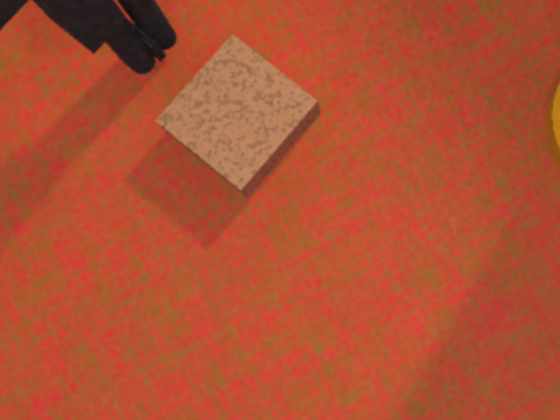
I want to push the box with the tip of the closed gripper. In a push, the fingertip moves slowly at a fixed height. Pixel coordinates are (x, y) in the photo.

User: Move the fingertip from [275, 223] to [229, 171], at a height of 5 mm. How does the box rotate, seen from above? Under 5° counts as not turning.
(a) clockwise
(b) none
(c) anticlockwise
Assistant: a
